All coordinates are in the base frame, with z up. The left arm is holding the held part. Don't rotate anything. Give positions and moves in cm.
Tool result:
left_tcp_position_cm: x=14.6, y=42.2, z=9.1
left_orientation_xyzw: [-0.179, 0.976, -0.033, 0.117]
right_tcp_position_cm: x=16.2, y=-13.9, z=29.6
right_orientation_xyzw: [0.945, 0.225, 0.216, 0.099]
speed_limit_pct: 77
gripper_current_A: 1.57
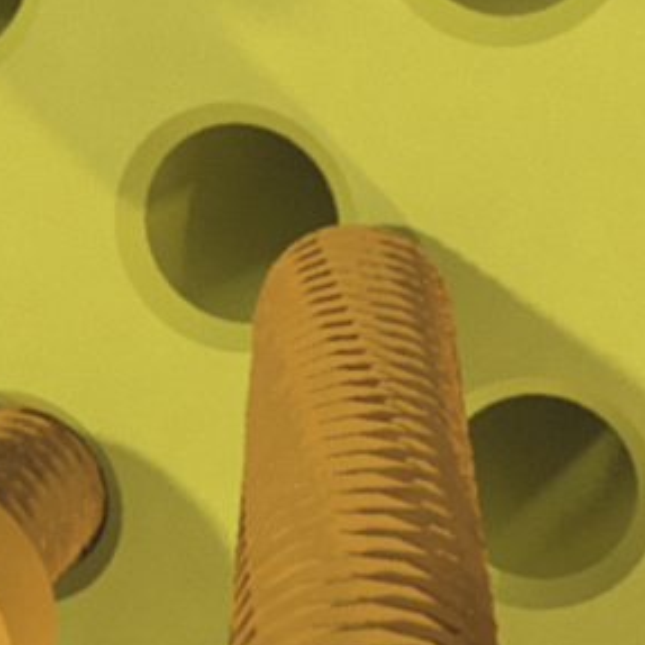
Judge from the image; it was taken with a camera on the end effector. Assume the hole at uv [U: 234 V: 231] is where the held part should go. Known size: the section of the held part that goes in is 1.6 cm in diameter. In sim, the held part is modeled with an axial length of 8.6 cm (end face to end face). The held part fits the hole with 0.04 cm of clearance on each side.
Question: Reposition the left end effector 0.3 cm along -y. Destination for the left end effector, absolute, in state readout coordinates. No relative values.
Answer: x=14.6, y=41.9, z=9.1
